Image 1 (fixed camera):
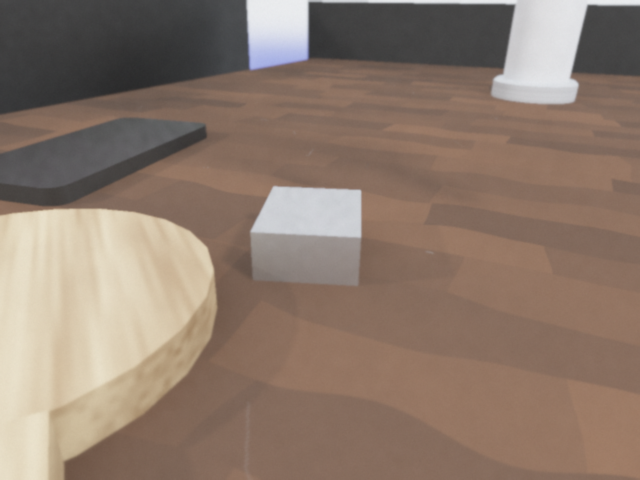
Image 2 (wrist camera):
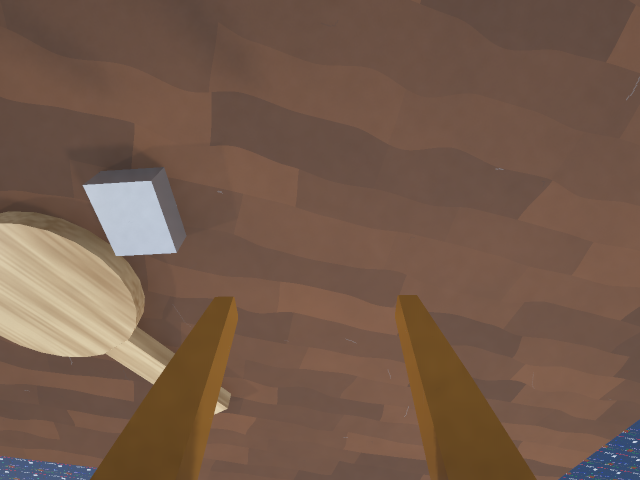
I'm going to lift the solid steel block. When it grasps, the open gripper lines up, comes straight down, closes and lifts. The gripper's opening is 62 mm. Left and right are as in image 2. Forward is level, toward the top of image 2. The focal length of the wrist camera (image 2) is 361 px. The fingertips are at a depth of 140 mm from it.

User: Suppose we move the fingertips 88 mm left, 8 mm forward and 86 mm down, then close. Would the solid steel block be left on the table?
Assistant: Yes
